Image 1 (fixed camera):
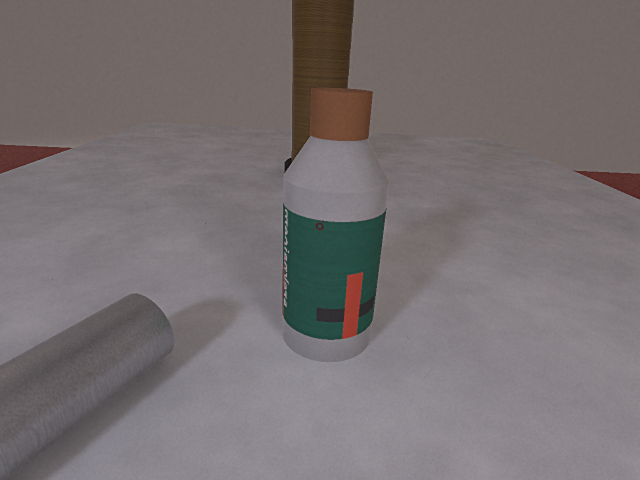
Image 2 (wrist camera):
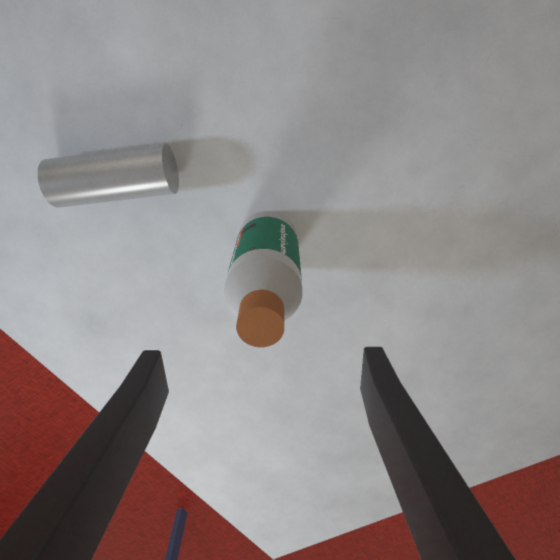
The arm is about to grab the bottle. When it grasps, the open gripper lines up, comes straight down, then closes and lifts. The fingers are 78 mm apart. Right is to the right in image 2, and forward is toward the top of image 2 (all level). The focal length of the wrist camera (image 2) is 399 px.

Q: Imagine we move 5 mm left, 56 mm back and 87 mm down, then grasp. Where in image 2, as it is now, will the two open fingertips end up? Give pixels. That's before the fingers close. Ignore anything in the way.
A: [204, 350] and [323, 348]

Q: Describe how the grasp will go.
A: The fingers miss it, and close on air.

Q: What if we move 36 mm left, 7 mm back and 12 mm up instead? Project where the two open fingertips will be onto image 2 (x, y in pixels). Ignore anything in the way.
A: [65, 406] and [269, 403]

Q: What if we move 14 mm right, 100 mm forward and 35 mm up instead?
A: [121, 105] and [507, 95]

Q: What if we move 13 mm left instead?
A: [132, 371] and [328, 368]
